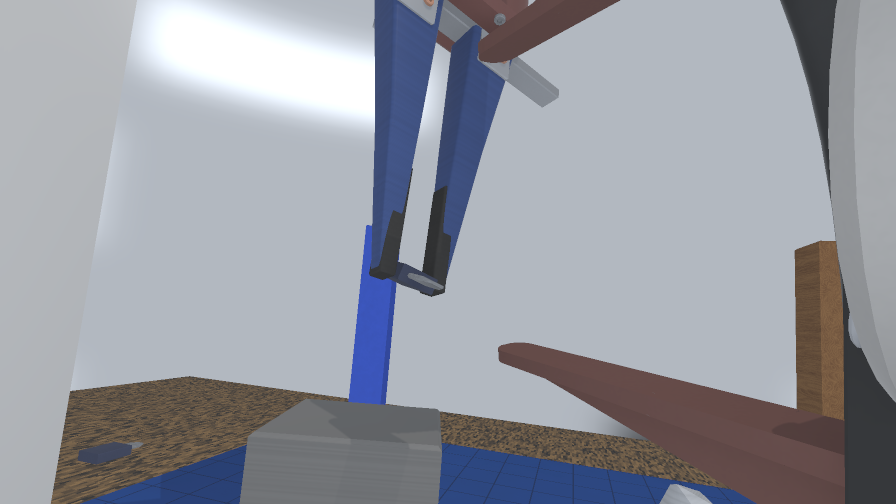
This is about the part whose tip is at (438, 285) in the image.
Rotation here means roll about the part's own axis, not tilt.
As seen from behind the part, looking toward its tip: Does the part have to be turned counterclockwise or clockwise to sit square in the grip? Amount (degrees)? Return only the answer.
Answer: clockwise, 5°
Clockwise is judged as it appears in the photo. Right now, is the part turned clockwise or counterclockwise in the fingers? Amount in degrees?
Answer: clockwise, 5°
